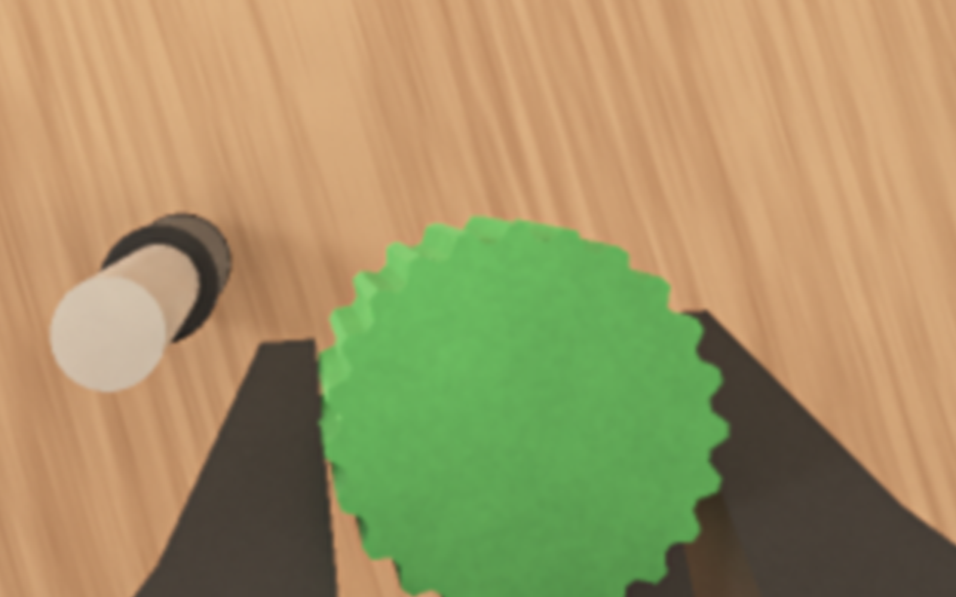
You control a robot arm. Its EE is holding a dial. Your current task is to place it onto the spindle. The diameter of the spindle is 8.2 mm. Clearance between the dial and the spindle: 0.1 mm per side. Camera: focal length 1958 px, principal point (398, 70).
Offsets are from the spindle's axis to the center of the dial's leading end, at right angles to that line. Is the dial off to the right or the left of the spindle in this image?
The right
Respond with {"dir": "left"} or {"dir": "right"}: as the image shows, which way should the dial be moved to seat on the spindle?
{"dir": "left"}
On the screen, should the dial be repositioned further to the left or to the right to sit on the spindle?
It should be repositioned further to the left.
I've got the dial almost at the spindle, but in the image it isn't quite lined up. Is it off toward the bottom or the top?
bottom
